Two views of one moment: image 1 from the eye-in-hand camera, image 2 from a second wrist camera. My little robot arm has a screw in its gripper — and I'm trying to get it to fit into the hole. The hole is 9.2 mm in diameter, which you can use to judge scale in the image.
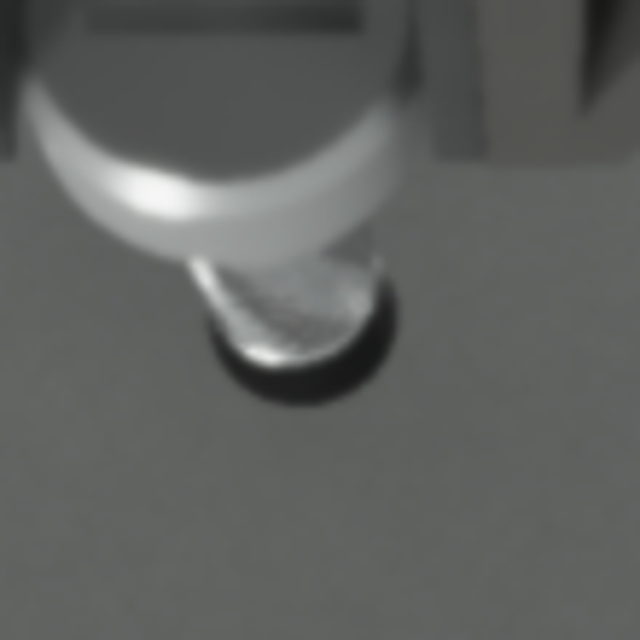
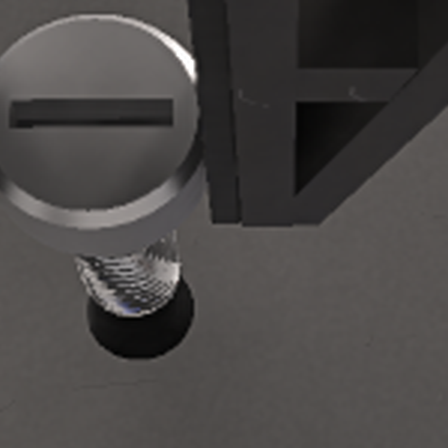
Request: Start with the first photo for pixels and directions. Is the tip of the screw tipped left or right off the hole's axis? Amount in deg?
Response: 0°

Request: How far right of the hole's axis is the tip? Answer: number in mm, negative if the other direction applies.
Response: -0.2

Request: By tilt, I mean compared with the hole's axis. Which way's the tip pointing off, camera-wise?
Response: Toward the camera.

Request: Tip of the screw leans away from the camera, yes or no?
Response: No

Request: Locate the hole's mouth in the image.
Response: (303, 315)

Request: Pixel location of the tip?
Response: (291, 285)

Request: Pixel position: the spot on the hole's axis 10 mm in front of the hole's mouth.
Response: (285, 245)

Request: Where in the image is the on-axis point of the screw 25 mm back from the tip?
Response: (225, 37)

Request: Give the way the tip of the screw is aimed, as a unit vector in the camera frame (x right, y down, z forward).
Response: [0.00, 0.28, 0.96]

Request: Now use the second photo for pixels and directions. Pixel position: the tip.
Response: (132, 273)

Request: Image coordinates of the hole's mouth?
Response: (140, 309)

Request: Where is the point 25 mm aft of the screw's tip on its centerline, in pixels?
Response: (95, 128)

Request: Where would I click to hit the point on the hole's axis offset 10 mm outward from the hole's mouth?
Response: (127, 260)

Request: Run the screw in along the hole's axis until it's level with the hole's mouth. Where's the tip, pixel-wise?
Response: (140, 303)

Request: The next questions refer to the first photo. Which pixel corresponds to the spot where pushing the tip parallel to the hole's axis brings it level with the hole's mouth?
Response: (302, 327)
